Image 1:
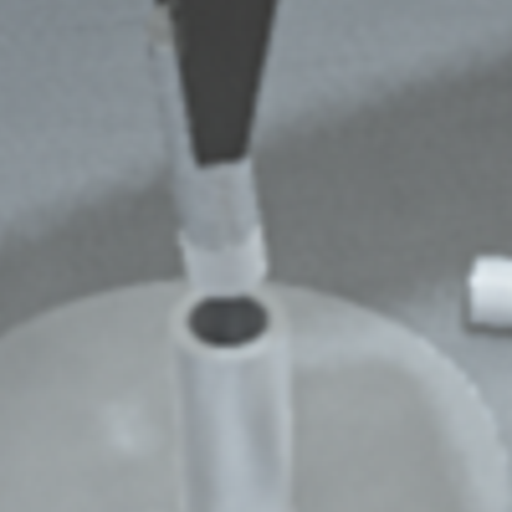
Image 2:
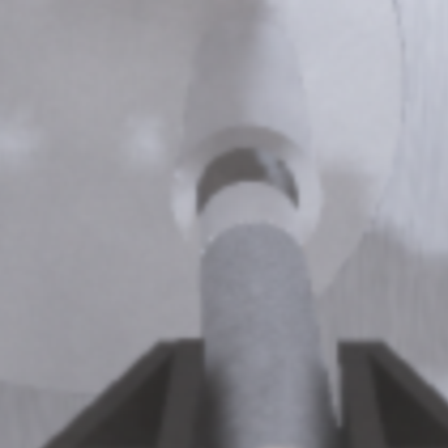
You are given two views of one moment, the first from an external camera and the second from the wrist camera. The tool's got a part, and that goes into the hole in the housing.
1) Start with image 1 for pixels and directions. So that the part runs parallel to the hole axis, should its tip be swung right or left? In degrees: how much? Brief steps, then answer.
Tip at (227, 272)
10 mm back along its center line: (218, 218)
If it were straight, that would be at (224, 215)
The difference has a component of 6.5 px left
At about 7.57 px/mm, that's 6.5 / 7.57 = 0.9 mm
Its rear end leans asin(0.9 / 10) = 5° that way, so its tip points right
Answer: left, 5°
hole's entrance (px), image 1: (228, 320)
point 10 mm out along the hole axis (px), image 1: (226, 265)
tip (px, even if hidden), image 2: (248, 228)
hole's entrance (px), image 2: (247, 198)
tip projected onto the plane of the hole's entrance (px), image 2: (248, 197)
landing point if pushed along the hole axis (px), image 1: (229, 321)
